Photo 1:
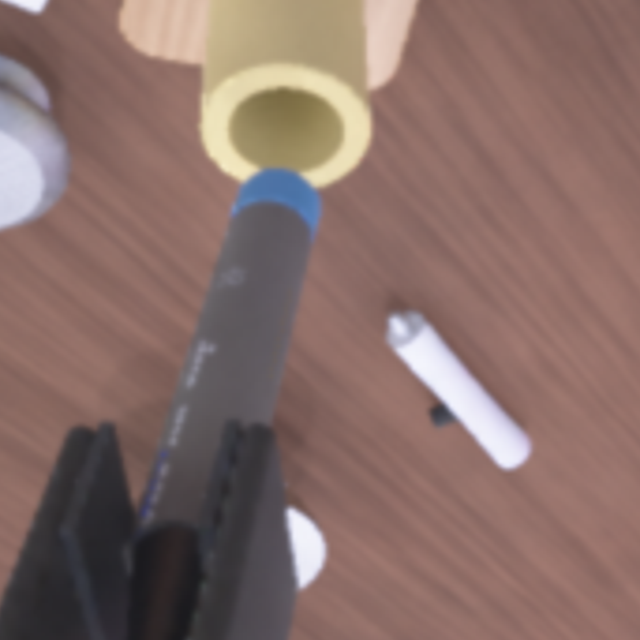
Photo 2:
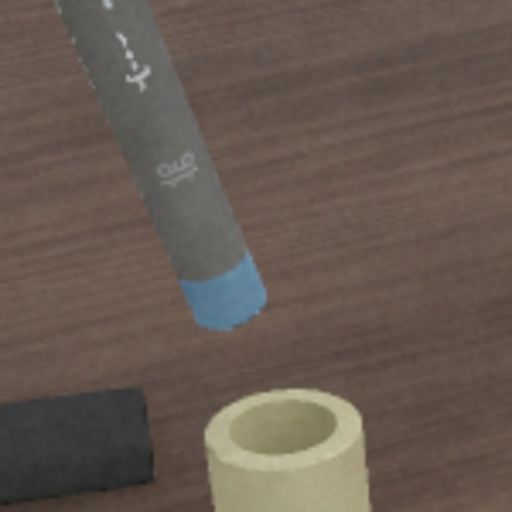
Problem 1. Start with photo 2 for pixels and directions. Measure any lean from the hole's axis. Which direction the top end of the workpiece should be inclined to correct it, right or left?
It should be inclined to the right.
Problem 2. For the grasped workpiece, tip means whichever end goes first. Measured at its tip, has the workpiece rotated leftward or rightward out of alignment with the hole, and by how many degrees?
Rightward, 13°
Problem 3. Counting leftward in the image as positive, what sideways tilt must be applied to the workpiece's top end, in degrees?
-13°
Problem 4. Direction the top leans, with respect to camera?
Toward the camera.
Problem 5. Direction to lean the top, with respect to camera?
Away from the camera.
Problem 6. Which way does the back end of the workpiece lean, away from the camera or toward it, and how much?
Toward the camera, 4 degrees.
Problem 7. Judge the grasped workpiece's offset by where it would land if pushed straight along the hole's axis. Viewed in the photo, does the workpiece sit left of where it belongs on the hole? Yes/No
Yes
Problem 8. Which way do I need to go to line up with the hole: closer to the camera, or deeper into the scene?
Closer to the camera.
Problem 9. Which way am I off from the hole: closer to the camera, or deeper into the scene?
Deeper into the scene.
